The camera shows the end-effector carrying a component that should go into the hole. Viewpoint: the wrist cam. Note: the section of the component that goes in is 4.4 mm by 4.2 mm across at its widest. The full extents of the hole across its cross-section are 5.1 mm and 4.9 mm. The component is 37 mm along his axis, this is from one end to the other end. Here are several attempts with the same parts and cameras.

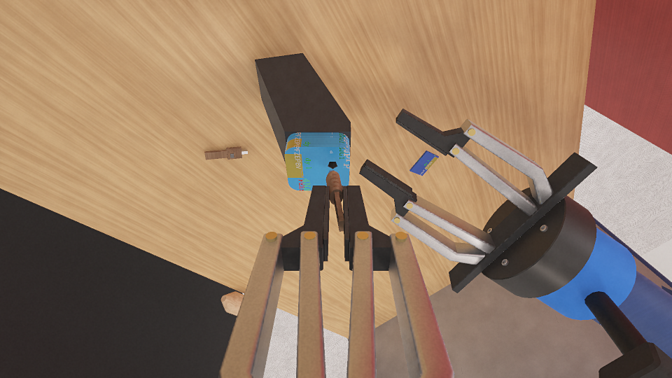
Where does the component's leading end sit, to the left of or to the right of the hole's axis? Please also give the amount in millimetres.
Left, 0.5 mm
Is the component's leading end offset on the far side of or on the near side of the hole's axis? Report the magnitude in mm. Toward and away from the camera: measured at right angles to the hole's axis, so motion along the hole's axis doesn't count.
Near side, 1.4 mm
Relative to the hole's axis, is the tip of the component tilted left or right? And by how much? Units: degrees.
Left, 8 deg
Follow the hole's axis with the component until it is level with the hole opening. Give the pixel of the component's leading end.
(331, 163)

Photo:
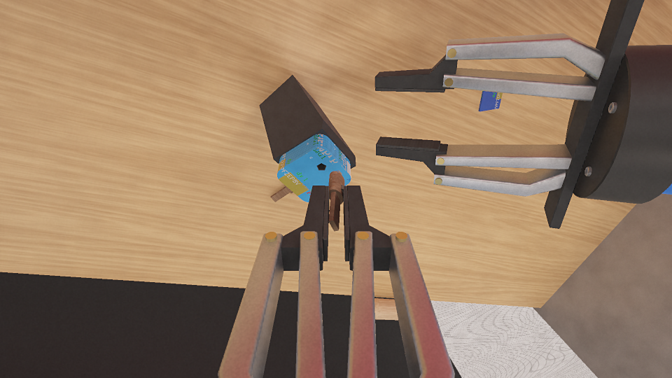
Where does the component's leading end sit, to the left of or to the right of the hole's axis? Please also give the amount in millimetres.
Right, 9.0 mm
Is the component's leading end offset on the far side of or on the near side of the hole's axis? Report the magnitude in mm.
Near side, 3.4 mm
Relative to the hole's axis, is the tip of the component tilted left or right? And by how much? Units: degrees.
Right, 3 deg
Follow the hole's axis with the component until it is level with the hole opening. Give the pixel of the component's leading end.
(337, 162)

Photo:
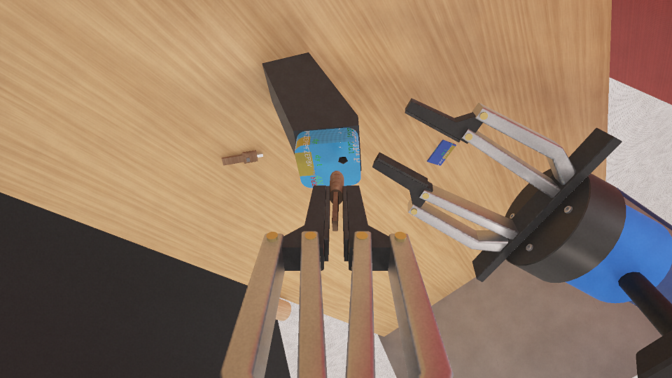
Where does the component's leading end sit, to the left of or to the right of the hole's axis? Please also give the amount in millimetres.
Left, 3.2 mm
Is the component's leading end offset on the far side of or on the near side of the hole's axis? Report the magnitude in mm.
Far side, 0.2 mm
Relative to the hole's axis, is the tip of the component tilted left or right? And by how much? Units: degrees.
Right, 2 deg
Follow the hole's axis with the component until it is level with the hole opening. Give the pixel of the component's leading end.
(337, 160)

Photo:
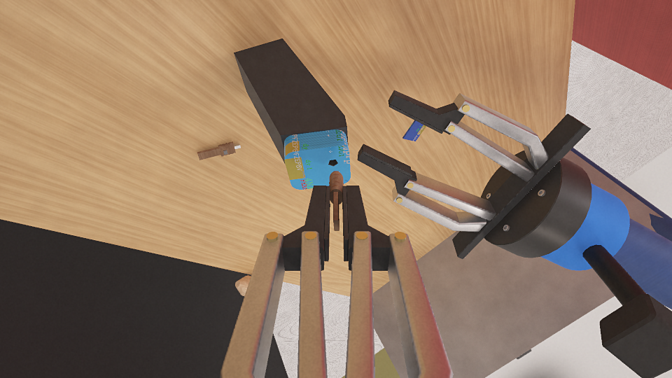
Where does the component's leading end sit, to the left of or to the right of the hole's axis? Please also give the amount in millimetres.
Right, 0.9 mm
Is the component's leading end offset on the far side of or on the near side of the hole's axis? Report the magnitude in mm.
Near side, 1.4 mm
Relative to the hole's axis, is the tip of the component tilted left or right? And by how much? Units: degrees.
Right, 6 deg
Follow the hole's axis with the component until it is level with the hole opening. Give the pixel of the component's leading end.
(334, 160)

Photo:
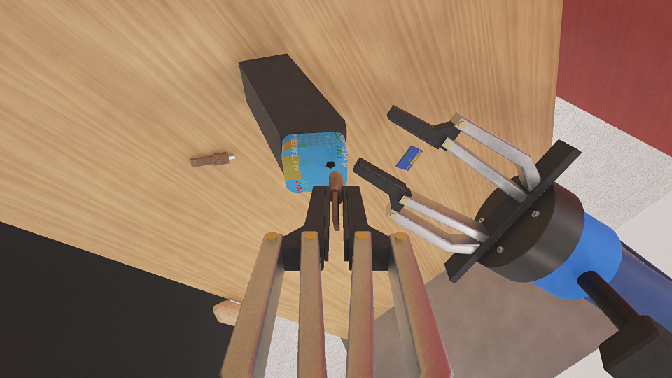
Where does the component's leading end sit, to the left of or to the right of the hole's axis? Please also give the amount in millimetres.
Right, 2.5 mm
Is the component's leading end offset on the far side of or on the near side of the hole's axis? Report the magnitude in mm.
Far side, 0.4 mm
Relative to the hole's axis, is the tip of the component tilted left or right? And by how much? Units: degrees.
Right, 5 deg
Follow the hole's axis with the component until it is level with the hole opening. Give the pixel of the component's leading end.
(335, 164)

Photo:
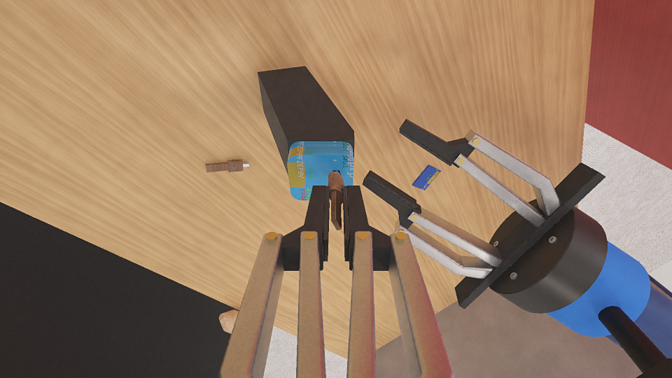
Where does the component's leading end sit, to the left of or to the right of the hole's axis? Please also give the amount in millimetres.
Right, 0.1 mm
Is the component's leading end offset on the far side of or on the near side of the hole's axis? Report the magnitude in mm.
Near side, 1.4 mm
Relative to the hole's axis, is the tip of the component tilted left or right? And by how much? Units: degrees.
0 deg
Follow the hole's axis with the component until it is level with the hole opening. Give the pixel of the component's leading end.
(336, 171)

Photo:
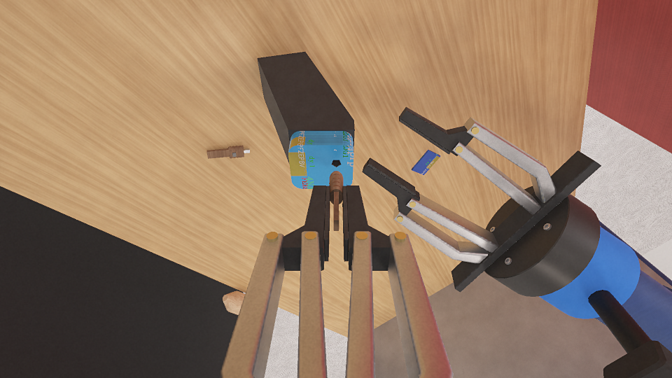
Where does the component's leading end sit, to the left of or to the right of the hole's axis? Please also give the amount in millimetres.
0.0 mm
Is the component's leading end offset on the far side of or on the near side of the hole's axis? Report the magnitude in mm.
0.0 mm
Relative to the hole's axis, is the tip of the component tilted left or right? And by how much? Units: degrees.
0 deg
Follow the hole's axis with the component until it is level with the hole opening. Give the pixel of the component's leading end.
(336, 163)

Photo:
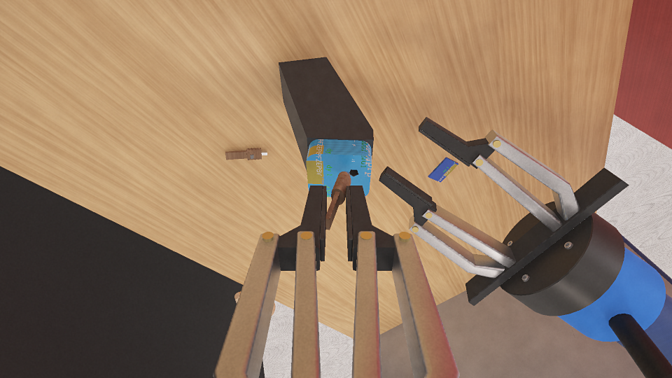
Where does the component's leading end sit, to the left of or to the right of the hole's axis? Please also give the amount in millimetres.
Left, 3.8 mm
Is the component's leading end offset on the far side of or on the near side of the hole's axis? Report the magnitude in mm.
Near side, 3.4 mm
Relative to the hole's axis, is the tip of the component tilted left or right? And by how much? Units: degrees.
Right, 12 deg
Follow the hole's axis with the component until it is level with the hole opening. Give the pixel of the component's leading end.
(347, 168)
